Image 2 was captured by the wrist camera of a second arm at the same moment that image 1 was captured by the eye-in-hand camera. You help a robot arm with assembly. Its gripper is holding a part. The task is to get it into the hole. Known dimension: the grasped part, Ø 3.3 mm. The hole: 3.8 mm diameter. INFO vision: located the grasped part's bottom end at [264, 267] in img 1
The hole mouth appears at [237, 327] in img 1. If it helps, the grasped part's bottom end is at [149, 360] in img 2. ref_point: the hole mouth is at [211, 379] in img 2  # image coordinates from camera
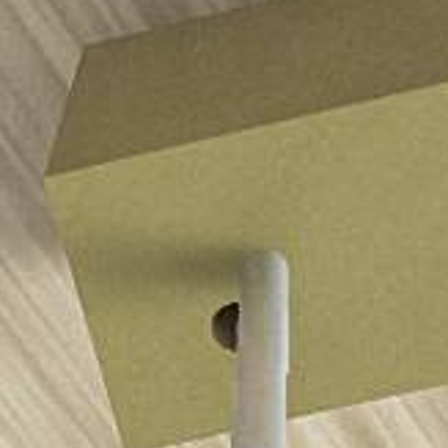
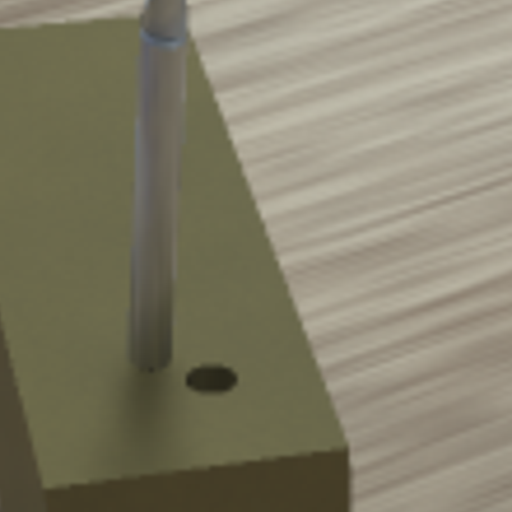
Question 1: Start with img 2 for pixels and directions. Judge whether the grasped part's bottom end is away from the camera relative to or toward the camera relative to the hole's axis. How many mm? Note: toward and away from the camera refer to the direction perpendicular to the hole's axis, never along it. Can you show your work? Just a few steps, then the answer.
Img 2: leading end at [149, 360], hole at [211, 379]
Img 1: leading end at [264, 267], hole at [237, 327]
Let g be the gap along the axis, d the offset away from img 2's camera, and s the offset to the right in img 2
s ≈ -4.5 mm
In img 2 it looks 1.6 mm out along the axis: 0.82 g + 0.57 d + 0.01 s = 1.6
In img 1 it looks 2.1 mm across the axis (right is positive): 1.0 d + 0.05 s = 2.1
Solving: g = 0.4 mm, d = 2.3 mm
Final answer: 2.3 mm away
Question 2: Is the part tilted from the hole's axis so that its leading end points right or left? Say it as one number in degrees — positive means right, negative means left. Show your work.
Leading end at [149, 360]
20 mm back along its center line: [159, 127]
If it were straight, that would be at [128, 118]
The difference has a component of 30.4 px right
At about 14.56 px/mm, that's 30.4 / 14.56 = 2.1 mm
Its back end leans asin(2.1 / 20) = 6° that way, so its leading end points left
Final answer: -6
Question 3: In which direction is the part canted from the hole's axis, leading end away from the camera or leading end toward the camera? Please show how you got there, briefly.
If it were straight, the part would be seen about 56° from end-on
It's seen about 53° from end-on
Its back end leans 56 - 53 = 3° toward the camera, so its leading end points away from the camera
Final answer: Away
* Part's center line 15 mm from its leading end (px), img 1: [261, 369]
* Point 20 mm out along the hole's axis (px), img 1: [242, 445]
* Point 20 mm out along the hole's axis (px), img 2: [195, 137]
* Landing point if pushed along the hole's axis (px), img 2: [149, 363]
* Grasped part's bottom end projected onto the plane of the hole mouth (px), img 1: [264, 265]
